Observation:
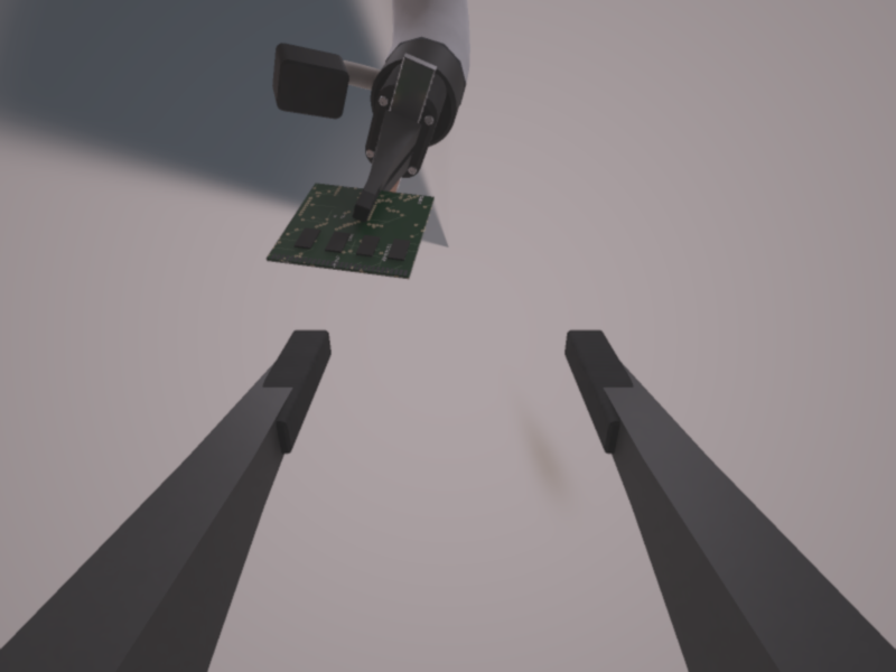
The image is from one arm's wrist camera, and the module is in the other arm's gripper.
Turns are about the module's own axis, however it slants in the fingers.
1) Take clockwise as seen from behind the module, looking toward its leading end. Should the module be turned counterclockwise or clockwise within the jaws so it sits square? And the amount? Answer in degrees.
Counterclockwise, 17.4°
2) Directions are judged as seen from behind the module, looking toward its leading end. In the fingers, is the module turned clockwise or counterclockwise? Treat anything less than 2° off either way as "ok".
Clockwise
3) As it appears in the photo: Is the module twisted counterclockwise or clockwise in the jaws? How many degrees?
Counterclockwise, 17.4°
